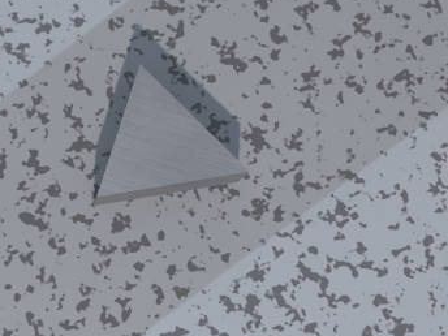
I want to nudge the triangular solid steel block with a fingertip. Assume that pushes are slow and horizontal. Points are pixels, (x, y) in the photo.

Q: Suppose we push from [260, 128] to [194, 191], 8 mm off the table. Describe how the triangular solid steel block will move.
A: It slides, and turns clockwise by about 40° (seen from above).
